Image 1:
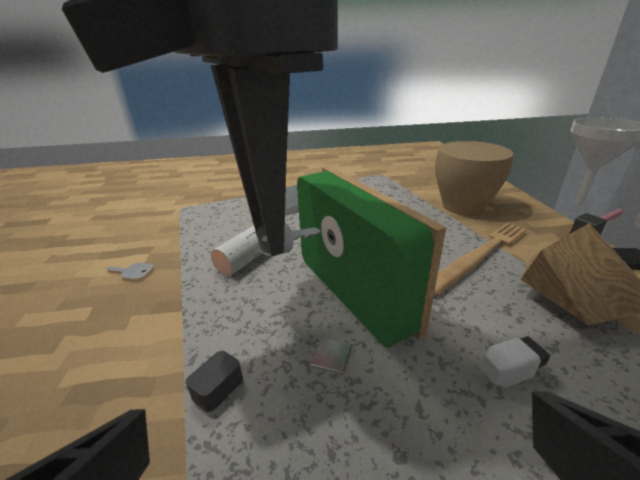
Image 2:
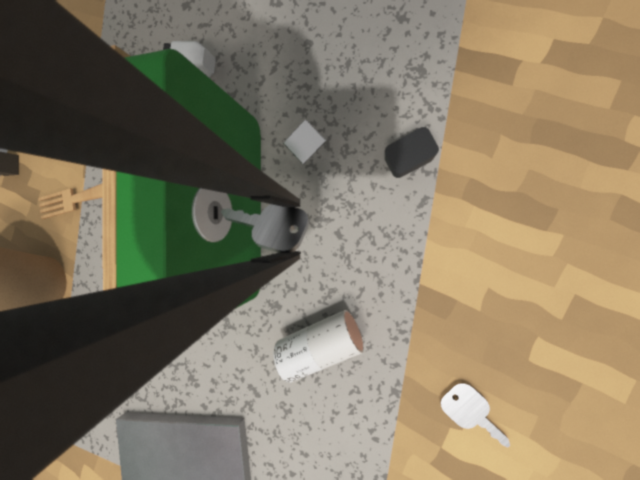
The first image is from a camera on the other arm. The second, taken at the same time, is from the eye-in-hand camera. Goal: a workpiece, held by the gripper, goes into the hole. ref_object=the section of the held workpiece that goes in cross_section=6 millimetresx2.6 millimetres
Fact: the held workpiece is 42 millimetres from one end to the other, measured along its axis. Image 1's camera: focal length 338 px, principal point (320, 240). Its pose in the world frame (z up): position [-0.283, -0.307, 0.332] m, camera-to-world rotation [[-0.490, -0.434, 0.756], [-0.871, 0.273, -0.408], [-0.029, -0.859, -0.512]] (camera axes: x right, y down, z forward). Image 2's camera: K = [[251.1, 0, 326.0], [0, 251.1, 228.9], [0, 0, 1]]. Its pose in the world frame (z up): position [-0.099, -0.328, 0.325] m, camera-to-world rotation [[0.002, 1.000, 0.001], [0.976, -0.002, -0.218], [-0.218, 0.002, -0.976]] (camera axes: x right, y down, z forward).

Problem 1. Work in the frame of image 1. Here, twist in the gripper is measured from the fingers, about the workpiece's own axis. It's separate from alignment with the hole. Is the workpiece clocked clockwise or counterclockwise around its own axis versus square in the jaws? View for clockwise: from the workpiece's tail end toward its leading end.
clockwise
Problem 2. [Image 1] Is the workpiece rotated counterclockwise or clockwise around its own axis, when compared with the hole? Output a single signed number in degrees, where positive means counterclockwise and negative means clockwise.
-32
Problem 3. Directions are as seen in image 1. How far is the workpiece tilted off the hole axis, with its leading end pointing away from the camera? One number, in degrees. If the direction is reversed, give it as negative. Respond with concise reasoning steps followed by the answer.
If it were straight, the workpiece would be seen about 66° from end-on
It's seen about 78° from end-on
Its tail end leans 78 - 66 = 12° away from the camera, so its leading end points towards the camera
Answer: -12
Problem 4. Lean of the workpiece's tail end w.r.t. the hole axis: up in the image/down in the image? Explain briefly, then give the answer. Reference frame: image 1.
Leading end at (319, 231)
30 mm back along its center line: (275, 238)
If it were straight, that would be at (278, 243)
The difference has a component of 6.3 px up in the image
At about 1.54 px/mm, that's 6.3 / 1.54 = 4.1 mm
Its tail end leans asin(4.1 / 30) = 8° that way, so its leading end points down in the image
Answer: up
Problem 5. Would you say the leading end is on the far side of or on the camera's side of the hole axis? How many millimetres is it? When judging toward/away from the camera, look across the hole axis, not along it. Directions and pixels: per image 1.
3.7 mm to the camera's side
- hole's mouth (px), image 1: (331, 237)
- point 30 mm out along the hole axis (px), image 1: (292, 249)
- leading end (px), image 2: (222, 212)
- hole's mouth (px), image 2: (215, 212)
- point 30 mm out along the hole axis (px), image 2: (270, 211)
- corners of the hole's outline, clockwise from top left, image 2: (213, 205), (217, 206), (217, 219), (213, 219)
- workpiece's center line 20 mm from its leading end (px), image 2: (260, 222)
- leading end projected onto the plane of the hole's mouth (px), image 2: (206, 212)
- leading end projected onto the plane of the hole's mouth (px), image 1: (331, 228)
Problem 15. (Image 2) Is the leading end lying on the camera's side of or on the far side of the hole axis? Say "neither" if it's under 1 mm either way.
camera's side
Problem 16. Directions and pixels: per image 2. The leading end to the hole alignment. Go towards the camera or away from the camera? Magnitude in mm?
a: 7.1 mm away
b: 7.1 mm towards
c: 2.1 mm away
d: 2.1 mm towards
a
